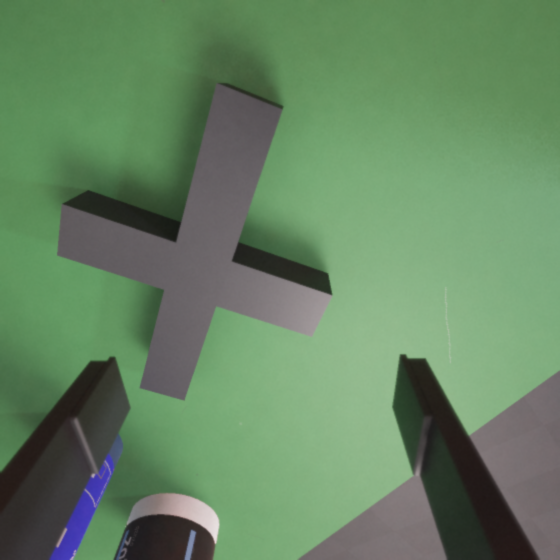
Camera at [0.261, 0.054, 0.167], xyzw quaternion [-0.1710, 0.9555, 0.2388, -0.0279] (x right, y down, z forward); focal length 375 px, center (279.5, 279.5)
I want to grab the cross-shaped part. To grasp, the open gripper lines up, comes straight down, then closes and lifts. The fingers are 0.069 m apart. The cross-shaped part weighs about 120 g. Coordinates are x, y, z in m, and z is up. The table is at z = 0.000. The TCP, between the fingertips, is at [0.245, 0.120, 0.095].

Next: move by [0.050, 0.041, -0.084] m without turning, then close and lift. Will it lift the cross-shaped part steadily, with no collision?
No

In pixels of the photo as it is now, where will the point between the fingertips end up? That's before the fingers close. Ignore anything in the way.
[146, 290]

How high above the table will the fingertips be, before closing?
0.012 m
